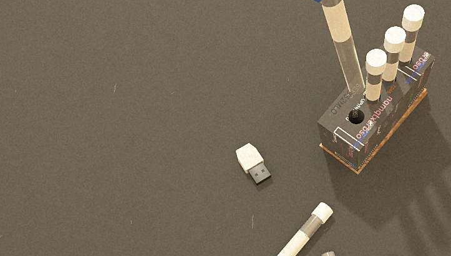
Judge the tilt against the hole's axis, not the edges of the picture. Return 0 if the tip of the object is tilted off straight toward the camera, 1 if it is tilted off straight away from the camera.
0
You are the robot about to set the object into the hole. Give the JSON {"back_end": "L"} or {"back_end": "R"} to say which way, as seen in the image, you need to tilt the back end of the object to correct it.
{"back_end": "R"}
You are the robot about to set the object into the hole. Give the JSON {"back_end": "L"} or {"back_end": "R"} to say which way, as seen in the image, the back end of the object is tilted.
{"back_end": "L"}
